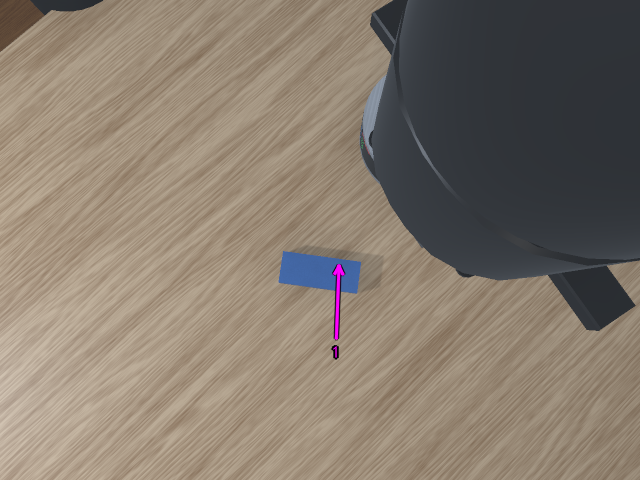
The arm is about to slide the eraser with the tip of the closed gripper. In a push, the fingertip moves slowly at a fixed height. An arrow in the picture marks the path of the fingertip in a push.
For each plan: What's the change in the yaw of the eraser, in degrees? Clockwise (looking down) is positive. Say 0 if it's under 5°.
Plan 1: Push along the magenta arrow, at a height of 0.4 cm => -44
